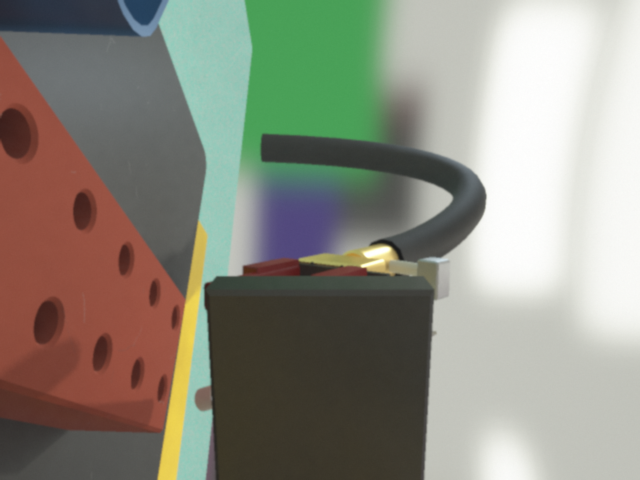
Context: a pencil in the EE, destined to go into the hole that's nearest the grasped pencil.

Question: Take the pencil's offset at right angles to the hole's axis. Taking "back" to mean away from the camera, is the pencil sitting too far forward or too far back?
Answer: too far back
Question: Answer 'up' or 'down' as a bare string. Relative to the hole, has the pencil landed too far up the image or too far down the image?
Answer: down
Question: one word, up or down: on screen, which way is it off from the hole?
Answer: down
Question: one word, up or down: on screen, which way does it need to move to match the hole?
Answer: up
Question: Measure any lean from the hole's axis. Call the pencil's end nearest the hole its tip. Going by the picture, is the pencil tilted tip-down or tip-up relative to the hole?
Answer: tip-down
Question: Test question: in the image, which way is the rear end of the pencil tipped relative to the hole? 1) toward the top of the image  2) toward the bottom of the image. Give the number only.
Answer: 1
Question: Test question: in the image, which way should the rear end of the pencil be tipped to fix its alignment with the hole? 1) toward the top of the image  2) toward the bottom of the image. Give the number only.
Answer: 2
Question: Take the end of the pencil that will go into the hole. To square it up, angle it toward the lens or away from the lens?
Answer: Toward the lens
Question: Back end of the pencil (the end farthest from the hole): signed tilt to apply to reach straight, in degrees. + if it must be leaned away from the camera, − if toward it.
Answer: 31°
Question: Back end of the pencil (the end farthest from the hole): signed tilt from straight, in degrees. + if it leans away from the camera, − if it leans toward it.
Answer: -31°
